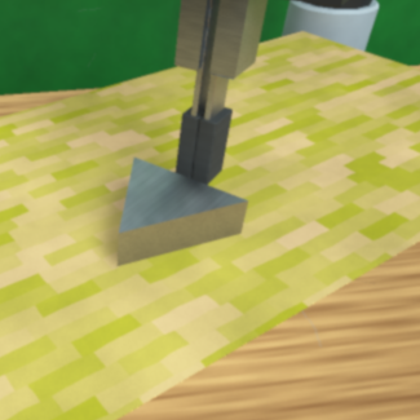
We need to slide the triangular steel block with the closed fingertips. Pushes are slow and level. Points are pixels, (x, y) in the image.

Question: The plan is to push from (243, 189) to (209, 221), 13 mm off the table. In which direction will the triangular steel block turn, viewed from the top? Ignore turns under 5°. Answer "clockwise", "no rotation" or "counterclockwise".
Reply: clockwise
